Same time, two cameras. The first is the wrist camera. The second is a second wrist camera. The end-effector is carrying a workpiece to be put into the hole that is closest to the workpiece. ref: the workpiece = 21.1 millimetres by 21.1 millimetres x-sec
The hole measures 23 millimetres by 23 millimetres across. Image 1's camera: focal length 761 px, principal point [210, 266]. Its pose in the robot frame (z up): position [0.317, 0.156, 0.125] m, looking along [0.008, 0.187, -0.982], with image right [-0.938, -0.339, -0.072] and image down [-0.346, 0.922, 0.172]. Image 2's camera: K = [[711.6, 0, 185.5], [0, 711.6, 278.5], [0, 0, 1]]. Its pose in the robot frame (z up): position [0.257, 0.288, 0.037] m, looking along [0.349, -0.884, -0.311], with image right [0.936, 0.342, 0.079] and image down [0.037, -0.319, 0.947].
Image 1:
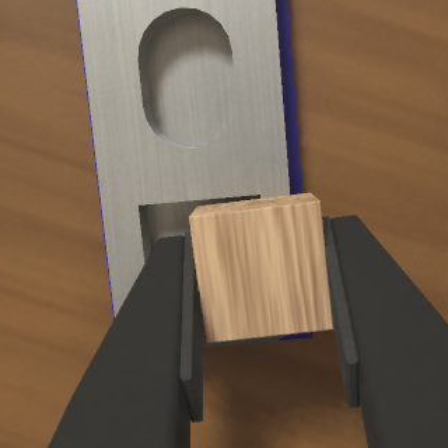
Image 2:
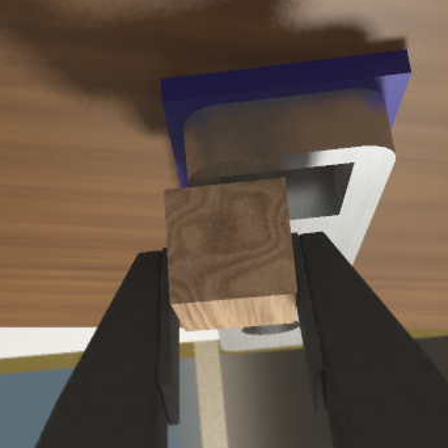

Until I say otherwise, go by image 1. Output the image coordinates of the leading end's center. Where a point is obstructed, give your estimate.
[259, 255]
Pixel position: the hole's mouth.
[204, 260]
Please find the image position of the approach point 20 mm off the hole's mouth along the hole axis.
[194, 280]
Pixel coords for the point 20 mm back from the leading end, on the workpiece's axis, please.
[261, 273]
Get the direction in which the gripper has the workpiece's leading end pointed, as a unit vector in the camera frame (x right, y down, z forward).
[0.05, -0.16, 0.99]
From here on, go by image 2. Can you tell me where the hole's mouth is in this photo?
[284, 197]
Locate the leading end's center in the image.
[227, 206]
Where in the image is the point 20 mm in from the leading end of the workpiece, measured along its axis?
[236, 309]
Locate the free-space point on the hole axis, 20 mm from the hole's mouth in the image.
[297, 300]
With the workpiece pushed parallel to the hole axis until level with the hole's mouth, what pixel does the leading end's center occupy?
[227, 204]
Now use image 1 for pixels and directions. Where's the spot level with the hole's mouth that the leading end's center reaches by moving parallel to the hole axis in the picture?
[259, 254]
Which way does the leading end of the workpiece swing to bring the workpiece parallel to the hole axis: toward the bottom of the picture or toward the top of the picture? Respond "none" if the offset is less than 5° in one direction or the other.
none
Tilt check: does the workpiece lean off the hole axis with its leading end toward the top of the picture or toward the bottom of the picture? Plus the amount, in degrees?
Down, 1°
